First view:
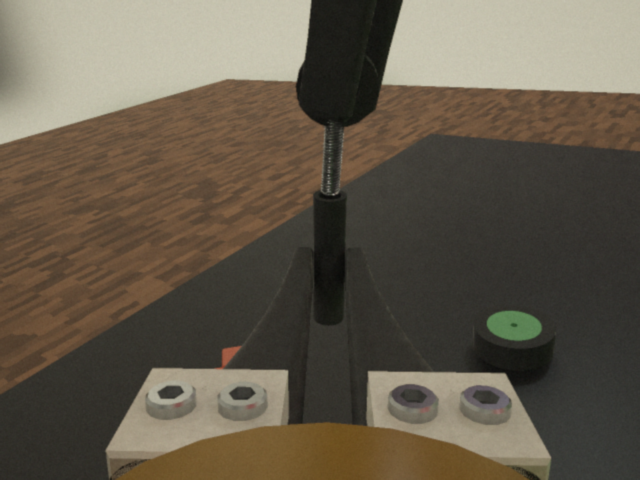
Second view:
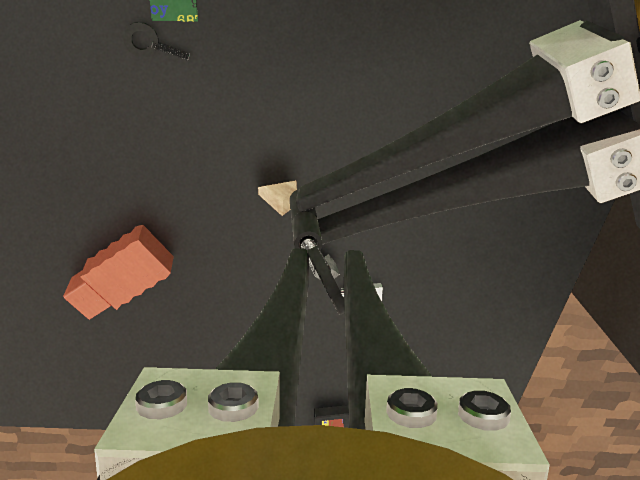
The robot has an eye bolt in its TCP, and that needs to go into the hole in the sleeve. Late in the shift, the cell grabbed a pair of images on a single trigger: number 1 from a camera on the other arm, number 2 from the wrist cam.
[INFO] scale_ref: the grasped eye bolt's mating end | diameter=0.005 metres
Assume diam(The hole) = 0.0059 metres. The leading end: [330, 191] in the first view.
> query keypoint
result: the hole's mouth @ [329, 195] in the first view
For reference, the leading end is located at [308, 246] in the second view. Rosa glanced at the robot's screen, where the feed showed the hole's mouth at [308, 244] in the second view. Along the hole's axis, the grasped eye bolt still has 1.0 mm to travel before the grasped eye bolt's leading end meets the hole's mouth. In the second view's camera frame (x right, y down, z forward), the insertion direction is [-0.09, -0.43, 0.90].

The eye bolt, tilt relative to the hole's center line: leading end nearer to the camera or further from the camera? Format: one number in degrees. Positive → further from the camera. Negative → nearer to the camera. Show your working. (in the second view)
Leading end at [308, 246]
30 mm back along its center line: [328, 282]
If it were straight, that would be at [315, 294]
The difference has a component of 9.0 px nearer to the camera
At about 3.21 px/mm, that's 9.0 / 3.21 = 2.8 mm
Its rear end leans asin(2.8 / 30) = 5° that way, so its leading end points further from the camera
=> 5
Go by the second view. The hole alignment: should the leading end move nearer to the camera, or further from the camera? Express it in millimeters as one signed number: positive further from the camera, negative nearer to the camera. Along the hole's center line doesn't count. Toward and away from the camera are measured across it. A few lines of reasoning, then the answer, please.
The second view: leading end at [308, 246], hole at [308, 244]
The first view: leading end at [330, 191], hole at [329, 195]
Let g be the gap along the axis, d the offset away from the second view's camera, and s the offset to the right in the second view
s ≈ -0.2 mm
In the second view it looks 0.5 mm out along the axis: 0.44 g + 0.9 d = 0.5
In the first view it looks 1.0 mm out along the axis: 0.93 g + 0.11 d - 0.35 s = 1.0
Solving: g = 1.0 mm, d = 0.1 mm
=> -0.1
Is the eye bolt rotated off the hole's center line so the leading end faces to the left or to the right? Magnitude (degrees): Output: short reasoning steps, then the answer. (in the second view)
Leading end at [308, 246]
30 mm back along its center line: [328, 282]
If it were straight, that would be at [315, 294]
The difference has a component of 14.7 px to the right
At about 3.72 px/mm, that's 14.7 / 3.72 = 4.0 mm
Its rear end leans asin(4.0 / 30) = 8° that way, so its leading end points to the left
=> 8° left
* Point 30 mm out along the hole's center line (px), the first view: [331, 80]
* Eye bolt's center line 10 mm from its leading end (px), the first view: [332, 157]
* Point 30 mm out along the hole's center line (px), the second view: [316, 292]
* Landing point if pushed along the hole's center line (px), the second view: [307, 244]
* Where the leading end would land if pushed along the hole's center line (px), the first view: [330, 194]
